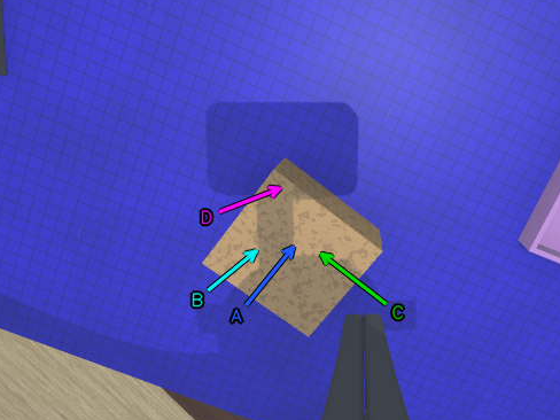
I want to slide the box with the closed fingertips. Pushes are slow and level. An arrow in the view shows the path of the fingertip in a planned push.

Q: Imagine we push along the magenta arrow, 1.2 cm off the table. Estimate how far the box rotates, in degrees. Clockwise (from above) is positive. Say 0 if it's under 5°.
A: 21
